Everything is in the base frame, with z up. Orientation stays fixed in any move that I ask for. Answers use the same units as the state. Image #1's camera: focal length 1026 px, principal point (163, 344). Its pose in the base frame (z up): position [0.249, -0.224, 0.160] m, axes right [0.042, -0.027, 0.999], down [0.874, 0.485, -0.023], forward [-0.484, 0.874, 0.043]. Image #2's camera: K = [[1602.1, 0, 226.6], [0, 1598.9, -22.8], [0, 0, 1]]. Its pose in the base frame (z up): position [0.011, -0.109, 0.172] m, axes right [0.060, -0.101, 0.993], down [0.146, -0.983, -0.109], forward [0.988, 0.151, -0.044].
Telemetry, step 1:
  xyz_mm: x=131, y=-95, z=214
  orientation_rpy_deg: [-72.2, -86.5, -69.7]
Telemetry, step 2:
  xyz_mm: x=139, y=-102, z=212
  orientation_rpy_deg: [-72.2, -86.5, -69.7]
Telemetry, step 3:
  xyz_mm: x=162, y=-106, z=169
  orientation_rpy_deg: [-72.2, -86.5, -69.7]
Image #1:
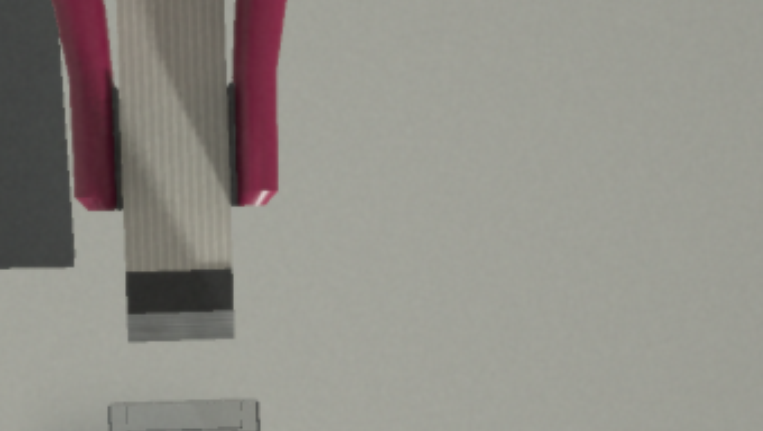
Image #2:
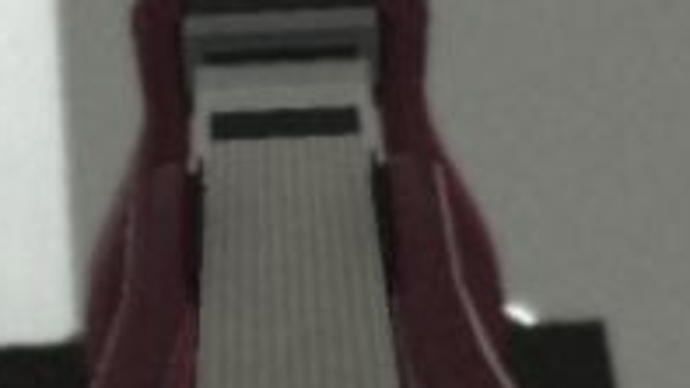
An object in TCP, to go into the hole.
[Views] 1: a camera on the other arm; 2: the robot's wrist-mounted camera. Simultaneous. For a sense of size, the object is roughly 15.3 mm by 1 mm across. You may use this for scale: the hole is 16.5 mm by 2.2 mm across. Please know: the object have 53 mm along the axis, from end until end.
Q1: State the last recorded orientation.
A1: [-72.2, -86.5, -69.7]
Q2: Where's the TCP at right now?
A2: x=162, y=-106, z=169
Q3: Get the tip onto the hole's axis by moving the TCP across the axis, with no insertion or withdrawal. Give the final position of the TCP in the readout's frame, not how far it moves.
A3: x=162, y=-106, z=169
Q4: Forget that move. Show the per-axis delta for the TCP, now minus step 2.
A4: x=23, y=-4, z=-43
